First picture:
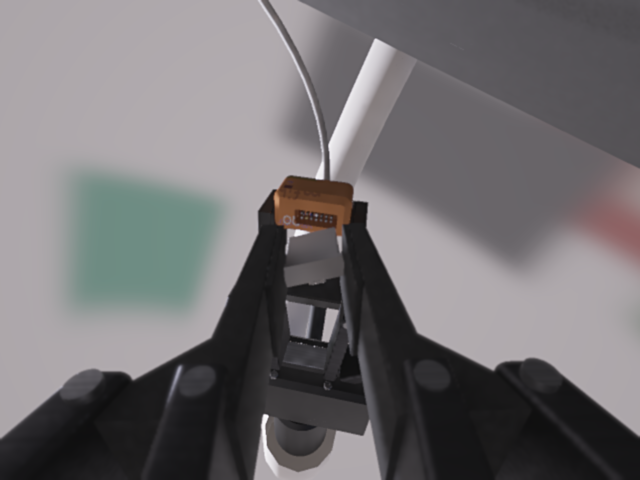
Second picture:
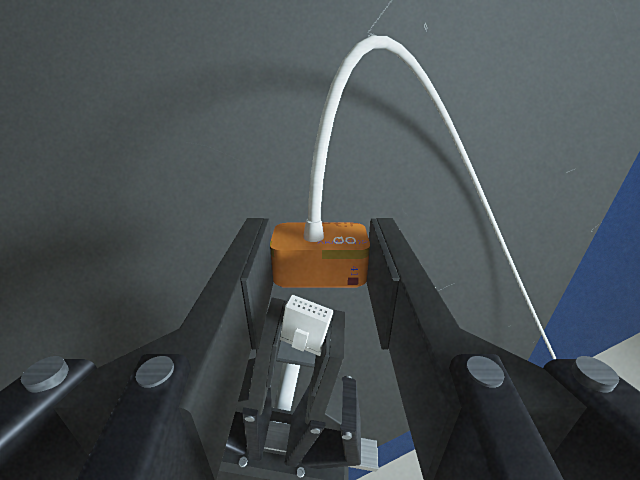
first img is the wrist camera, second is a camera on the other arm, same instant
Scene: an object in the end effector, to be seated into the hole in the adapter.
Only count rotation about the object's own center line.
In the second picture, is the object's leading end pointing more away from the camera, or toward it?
Toward
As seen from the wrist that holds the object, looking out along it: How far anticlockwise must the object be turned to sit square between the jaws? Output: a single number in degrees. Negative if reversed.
-13
